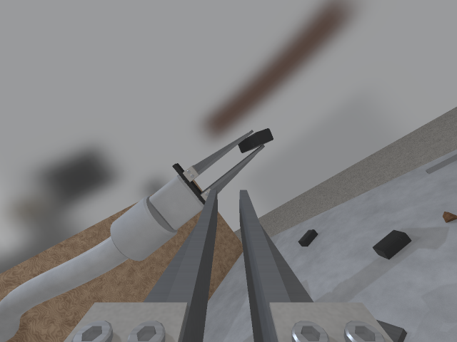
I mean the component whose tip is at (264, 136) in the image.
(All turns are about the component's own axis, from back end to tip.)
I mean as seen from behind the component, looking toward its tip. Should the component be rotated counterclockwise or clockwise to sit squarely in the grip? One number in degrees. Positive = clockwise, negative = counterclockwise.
16
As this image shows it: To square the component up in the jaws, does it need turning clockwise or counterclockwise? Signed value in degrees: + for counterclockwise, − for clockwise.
16
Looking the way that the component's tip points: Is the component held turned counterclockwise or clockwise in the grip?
counterclockwise
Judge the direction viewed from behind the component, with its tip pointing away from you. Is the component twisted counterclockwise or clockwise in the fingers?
counterclockwise
